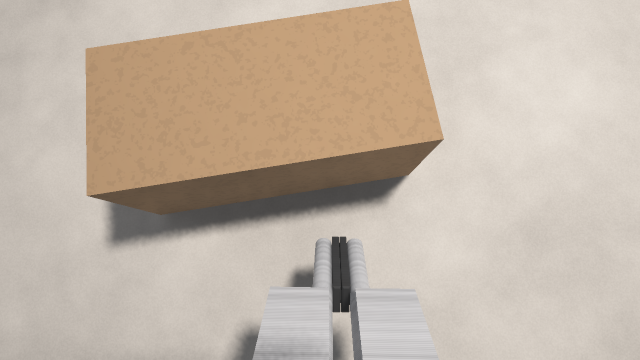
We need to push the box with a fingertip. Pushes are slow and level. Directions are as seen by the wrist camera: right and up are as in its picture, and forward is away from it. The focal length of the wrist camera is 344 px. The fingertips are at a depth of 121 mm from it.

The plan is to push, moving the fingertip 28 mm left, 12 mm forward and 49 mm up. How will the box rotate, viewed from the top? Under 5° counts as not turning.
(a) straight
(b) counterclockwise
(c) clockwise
a
